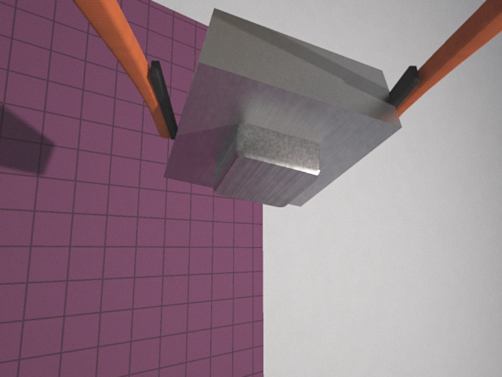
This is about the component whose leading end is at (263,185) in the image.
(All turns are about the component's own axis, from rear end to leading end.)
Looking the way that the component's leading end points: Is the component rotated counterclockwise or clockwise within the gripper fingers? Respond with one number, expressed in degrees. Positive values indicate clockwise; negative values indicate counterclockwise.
-17
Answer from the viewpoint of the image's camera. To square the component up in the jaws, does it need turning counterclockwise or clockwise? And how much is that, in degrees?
17° counterclockwise
